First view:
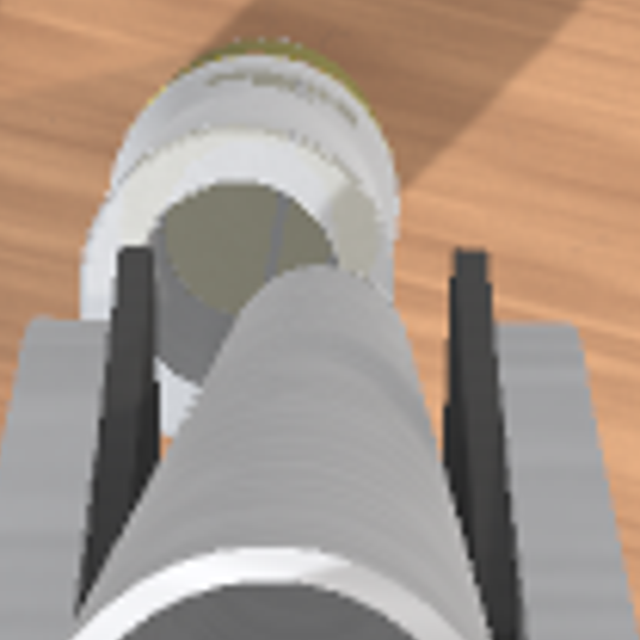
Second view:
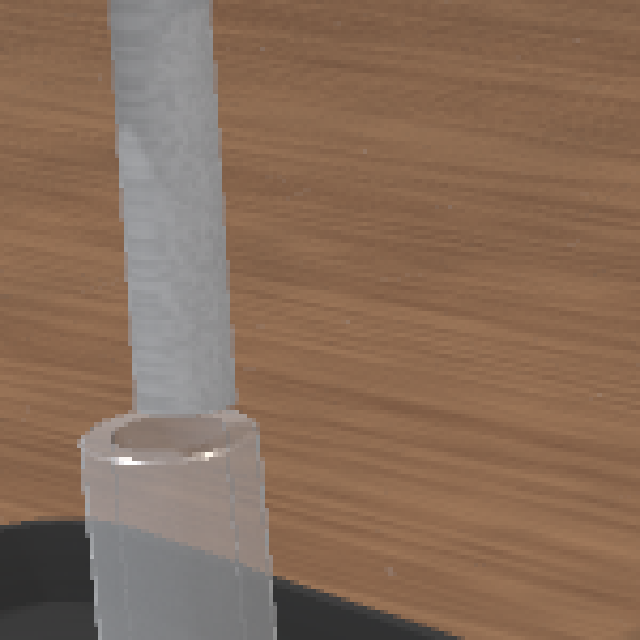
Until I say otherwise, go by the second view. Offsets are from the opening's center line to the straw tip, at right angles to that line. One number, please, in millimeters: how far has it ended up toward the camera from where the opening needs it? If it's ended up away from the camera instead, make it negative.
+6 mm

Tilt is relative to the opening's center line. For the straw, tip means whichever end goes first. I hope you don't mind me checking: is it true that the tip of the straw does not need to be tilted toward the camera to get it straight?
Yes

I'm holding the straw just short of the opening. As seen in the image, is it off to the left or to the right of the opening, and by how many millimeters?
To the right, 2 mm
